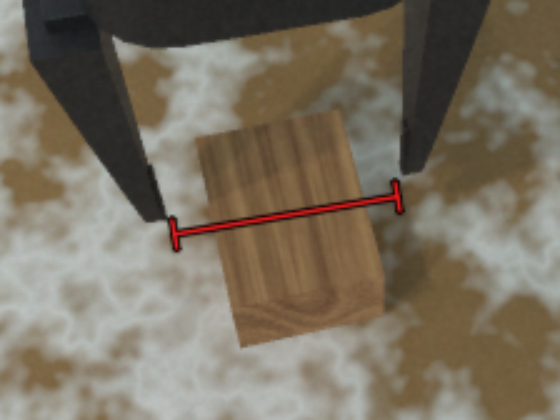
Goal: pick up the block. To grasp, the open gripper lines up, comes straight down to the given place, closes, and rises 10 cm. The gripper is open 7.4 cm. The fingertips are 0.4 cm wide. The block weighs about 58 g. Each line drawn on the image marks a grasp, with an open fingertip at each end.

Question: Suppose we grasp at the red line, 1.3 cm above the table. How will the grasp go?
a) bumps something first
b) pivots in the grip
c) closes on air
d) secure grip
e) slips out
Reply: d
